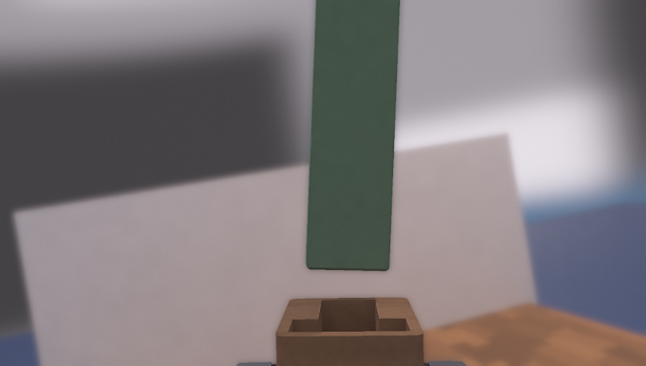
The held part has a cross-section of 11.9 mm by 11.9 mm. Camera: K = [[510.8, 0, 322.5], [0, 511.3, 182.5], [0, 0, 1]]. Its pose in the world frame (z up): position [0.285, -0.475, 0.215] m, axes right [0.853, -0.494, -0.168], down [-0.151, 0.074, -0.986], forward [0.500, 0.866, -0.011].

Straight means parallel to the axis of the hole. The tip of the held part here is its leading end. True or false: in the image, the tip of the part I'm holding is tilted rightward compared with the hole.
False
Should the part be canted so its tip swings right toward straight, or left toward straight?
Right
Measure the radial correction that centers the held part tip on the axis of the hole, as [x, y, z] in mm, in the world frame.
[-7.3, -12.7, -0.3]
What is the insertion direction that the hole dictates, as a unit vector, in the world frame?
[-0.12, 0.09, -0.99]
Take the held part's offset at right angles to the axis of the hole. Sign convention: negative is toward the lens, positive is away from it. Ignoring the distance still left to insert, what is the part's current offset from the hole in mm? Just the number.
14.6
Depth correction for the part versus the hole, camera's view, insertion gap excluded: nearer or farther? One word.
nearer
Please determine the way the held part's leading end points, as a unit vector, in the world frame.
[-0.18, 0.10, -0.98]
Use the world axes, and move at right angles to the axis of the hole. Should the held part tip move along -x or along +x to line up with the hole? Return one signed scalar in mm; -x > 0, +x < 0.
7.3
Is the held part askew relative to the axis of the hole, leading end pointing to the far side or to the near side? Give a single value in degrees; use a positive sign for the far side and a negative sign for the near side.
-1
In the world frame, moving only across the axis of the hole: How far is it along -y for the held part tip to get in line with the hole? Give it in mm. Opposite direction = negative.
12.7
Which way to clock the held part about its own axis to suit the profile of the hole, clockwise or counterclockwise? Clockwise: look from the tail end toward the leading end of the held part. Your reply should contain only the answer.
clockwise
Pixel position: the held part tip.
[342, 264]
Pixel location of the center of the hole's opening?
[348, 314]
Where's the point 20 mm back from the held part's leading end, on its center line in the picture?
[347, 132]
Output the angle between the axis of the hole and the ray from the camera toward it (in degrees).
74
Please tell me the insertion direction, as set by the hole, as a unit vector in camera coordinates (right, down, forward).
[0.02, 1.00, 0.03]
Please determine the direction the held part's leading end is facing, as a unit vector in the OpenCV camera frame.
[-0.04, 1.00, 0.01]
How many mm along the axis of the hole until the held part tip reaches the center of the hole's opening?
3.4 mm
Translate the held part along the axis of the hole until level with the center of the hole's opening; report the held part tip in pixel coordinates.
[343, 286]
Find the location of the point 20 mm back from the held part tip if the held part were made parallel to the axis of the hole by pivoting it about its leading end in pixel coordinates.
[339, 132]
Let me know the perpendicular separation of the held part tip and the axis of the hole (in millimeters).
14.6
